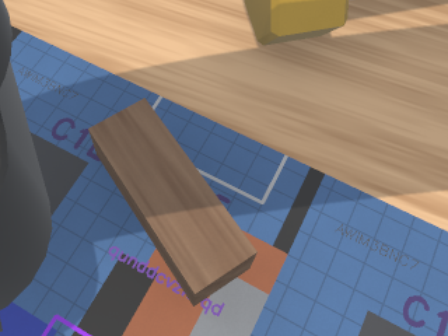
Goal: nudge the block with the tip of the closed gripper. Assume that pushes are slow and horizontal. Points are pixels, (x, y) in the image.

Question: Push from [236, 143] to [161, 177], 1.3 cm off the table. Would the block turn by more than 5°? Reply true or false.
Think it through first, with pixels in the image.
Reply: In the image, it goes mostly left.
The center of mass is at [168, 198].
The push's line passes above the center of mass.
Pushing left, above the center of mass, turns it counterclockwise.
Answer: true
